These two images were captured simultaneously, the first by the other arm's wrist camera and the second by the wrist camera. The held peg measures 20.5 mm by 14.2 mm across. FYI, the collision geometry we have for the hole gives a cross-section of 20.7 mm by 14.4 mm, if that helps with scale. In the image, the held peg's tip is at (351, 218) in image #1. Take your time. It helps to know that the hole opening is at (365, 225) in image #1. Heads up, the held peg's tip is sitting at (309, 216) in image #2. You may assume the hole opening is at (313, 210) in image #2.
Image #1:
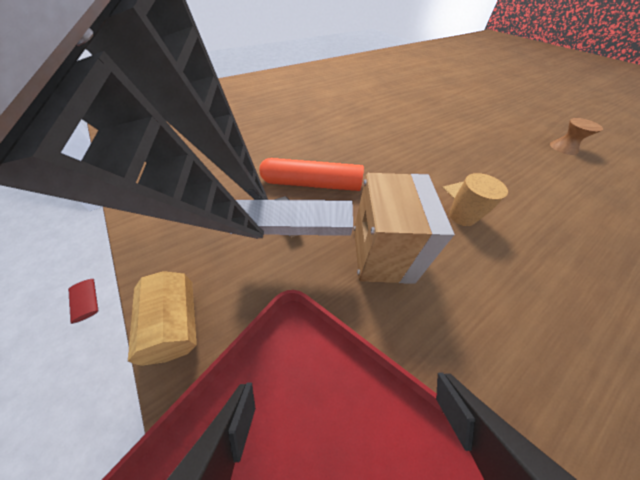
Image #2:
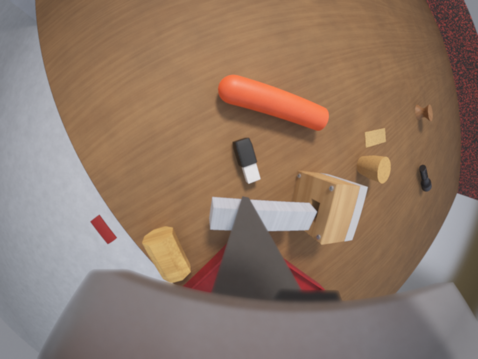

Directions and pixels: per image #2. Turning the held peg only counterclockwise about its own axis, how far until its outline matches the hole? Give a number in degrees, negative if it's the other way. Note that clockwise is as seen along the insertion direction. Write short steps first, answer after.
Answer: Across its tip, its midline runs from (305, 225) to (313, 207)
Matched to the hole, that would run from (306, 226) to (311, 206)
So it's rolled about 14° clockwise
Answer: 14
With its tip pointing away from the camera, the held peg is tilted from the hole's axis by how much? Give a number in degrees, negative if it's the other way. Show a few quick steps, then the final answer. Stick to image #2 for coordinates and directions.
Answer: Tip at (309, 216)
50 mm back along its center line: (258, 215)
If it were straight, that would be at (259, 216)
The difference has a component of 0.9 px away from the camera
At about 0.49 px/mm, that's 0.9 / 0.49 = 1.8 mm
Its rear end leans asin(1.8 / 50) = 2° that way, so its tip points toward the camera
Answer: -2
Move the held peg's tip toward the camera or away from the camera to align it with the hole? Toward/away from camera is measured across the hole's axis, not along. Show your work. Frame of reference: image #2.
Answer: Image #2: tip at (309, 216), hole at (313, 210)
Image #1: tip at (351, 218), hole at (365, 225)
Let g be the gap along the axis, d the offset away from image #2's camera, and s the offset downward in image #2
s ≈ 5.6 mm
In image #2 it looks 3.9 mm out along the axis: 0.77 g + 0.64 d - 0.01 s = 3.9
In image #1 it looks -4.7 mm across the axis (down is positive): 0.89 d + 0.46 s = -4.7
Solving: g = 11.9 mm, d = -8.2 mm
Answer: Away
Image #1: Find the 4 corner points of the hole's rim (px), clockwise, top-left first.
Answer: (365, 209), (368, 230), (364, 242), (362, 221)
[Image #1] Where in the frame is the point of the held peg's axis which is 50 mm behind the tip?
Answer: (282, 217)
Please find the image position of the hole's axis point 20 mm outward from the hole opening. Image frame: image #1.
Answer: (338, 224)
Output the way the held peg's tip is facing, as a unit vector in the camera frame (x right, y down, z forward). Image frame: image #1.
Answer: [1.00, 0.01, -0.02]
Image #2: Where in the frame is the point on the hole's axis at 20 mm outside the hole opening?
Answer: (297, 210)
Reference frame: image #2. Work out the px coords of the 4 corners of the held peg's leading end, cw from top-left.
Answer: (309, 202), (316, 211), (308, 229), (301, 220)
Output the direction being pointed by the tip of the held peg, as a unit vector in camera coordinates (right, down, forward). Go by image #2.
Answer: [0.96, 0.09, 0.25]
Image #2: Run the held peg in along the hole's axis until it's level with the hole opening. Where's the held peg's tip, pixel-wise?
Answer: (318, 216)
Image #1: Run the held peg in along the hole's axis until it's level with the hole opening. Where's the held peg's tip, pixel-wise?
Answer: (367, 219)
